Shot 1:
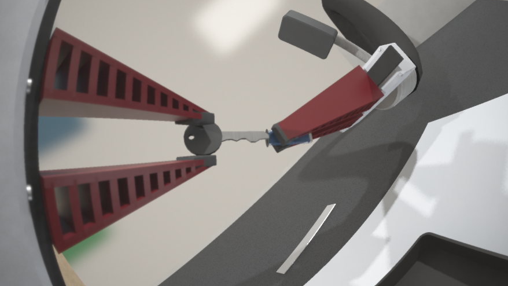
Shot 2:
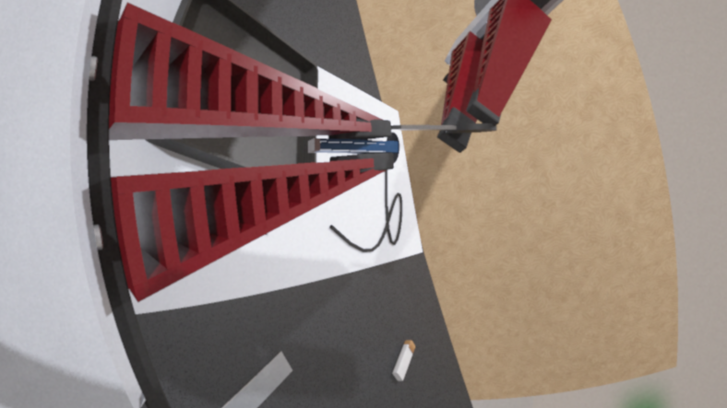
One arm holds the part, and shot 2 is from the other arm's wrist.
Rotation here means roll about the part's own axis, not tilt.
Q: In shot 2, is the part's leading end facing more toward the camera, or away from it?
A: toward
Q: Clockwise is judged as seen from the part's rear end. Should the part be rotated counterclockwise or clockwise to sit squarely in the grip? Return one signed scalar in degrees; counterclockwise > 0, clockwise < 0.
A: -24
